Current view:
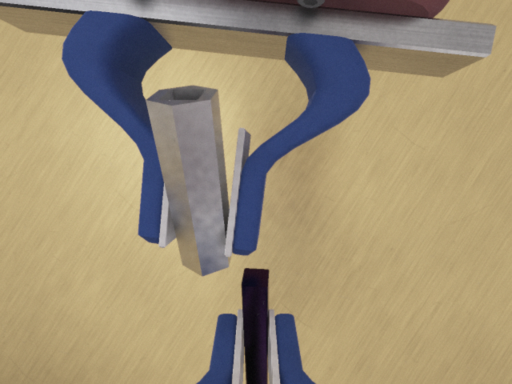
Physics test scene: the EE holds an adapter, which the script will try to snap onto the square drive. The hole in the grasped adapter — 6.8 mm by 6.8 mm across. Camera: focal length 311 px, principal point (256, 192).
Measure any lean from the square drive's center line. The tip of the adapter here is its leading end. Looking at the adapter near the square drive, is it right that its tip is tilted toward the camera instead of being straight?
No
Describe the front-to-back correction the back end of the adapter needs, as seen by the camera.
Leaning away from the camera
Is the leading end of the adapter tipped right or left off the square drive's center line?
Right
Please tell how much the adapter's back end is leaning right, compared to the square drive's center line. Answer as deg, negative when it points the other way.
-2
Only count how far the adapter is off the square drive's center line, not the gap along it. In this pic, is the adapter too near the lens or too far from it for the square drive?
Too far
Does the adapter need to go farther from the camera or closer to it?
Closer to the camera, by 2.8 mm.
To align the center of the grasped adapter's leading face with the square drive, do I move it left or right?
Right
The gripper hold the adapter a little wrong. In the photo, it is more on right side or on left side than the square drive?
Left side
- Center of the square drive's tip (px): (255, 277)
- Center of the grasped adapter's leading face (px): (208, 257)
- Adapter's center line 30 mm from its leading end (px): (190, 142)
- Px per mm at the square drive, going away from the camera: 2.9
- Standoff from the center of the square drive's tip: 5.1 mm
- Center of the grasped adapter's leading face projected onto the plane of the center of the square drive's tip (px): (210, 273)
